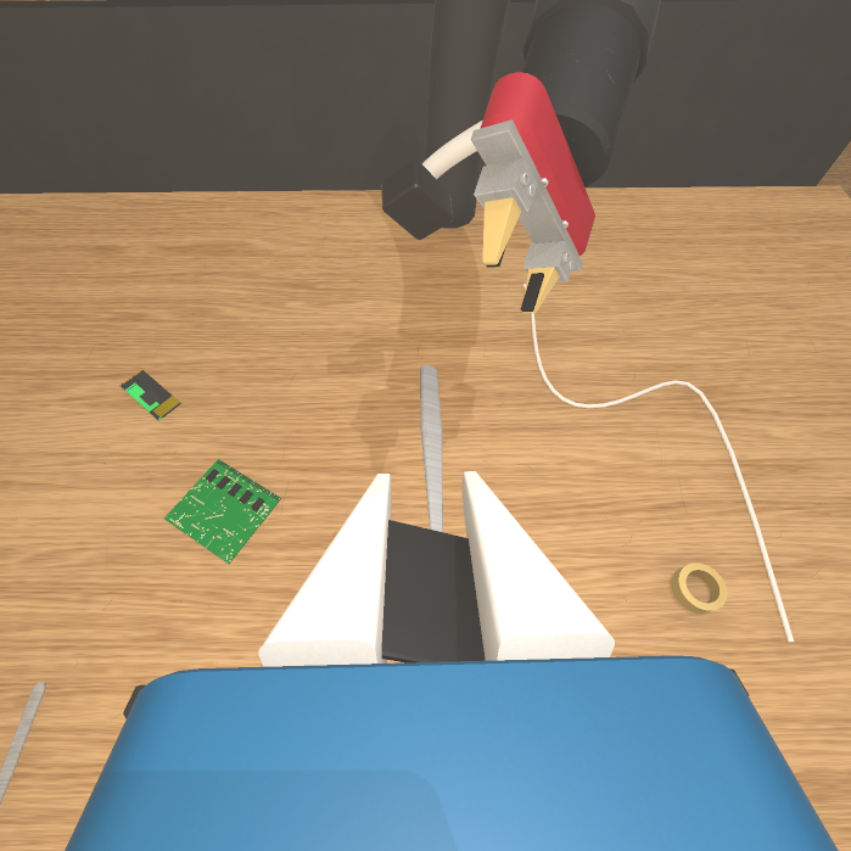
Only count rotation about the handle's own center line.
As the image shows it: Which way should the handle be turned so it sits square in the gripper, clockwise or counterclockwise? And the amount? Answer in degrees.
19.8° counterclockwise
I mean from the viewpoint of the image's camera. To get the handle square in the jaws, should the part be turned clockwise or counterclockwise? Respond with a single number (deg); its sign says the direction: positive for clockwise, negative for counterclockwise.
-19.8
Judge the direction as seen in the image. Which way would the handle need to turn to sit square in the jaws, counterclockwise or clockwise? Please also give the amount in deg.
19.8° counterclockwise
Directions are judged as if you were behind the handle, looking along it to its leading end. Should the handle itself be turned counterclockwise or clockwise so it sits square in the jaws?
Counterclockwise
